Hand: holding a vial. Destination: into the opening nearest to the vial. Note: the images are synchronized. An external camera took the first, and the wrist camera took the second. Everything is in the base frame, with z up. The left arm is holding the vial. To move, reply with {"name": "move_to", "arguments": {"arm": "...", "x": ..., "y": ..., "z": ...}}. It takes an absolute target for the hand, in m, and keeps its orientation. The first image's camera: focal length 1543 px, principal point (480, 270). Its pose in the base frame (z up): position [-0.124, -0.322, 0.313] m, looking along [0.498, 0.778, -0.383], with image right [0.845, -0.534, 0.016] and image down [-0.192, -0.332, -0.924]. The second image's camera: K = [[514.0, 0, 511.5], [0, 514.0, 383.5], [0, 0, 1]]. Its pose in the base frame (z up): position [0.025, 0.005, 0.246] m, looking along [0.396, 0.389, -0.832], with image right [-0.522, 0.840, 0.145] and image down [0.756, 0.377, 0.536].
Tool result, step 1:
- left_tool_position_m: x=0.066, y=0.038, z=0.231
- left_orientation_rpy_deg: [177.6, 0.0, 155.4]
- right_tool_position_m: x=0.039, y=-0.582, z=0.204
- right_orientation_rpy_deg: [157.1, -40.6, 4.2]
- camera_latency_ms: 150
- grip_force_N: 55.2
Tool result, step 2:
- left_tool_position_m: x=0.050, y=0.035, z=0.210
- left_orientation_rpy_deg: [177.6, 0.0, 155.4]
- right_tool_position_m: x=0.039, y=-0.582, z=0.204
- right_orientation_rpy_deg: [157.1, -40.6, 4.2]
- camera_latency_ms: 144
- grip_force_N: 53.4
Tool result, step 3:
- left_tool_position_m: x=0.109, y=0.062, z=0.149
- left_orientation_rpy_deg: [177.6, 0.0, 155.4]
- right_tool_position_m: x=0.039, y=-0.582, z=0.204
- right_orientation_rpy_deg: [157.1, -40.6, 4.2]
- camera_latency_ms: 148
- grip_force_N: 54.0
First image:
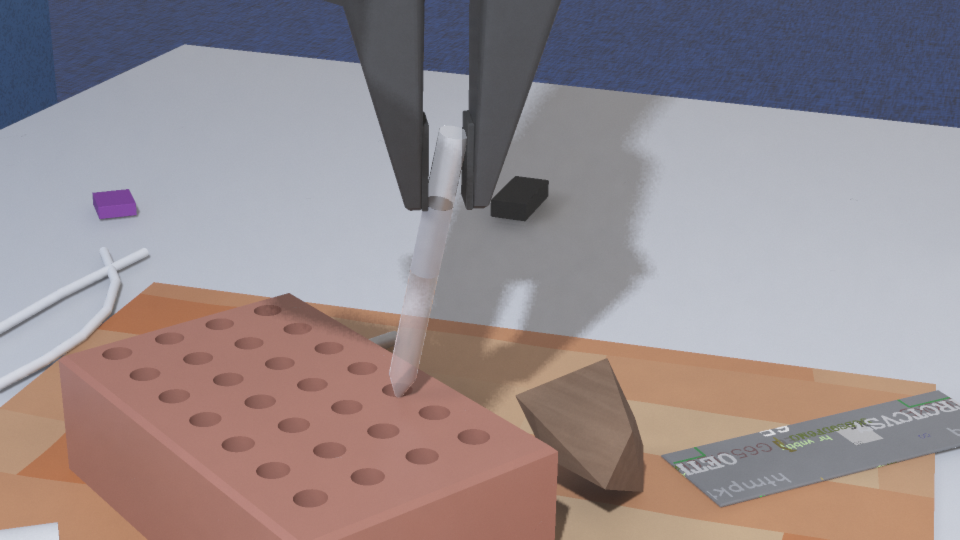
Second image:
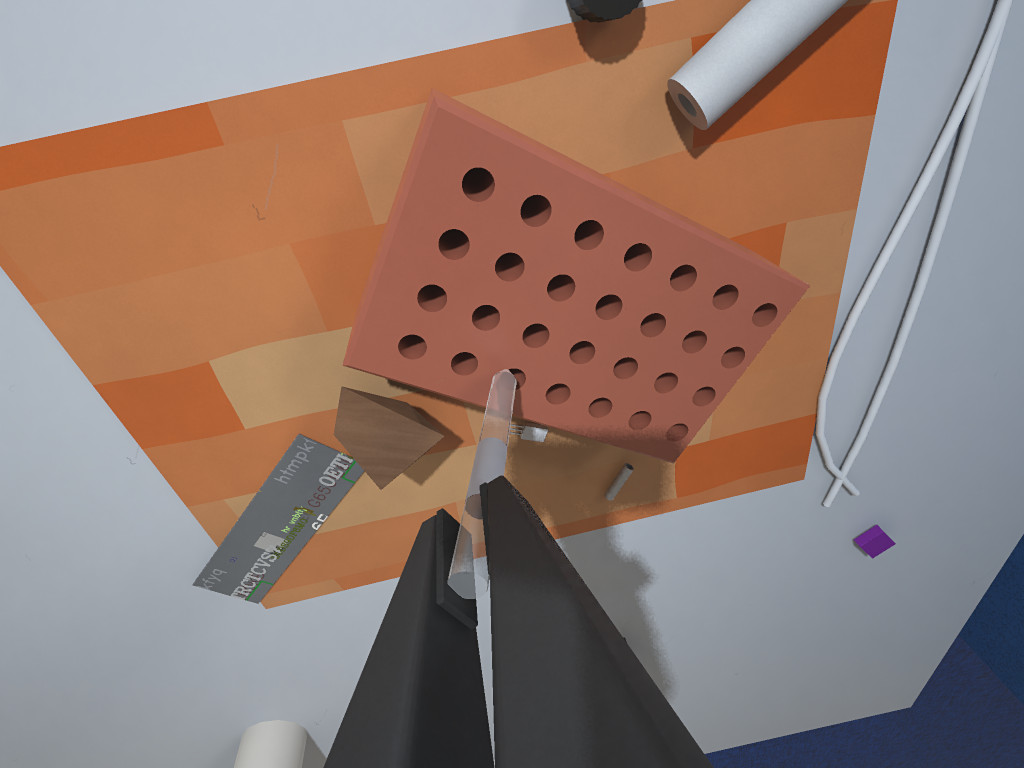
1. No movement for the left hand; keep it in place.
{"name": "move_to", "arguments": {"arm": "left", "x": 0.109, "y": 0.062, "z": 0.149}}
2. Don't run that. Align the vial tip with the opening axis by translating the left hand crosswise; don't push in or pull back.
{"name": "move_to", "arguments": {"arm": "left", "x": 0.111, "y": 0.067, "z": 0.149}}
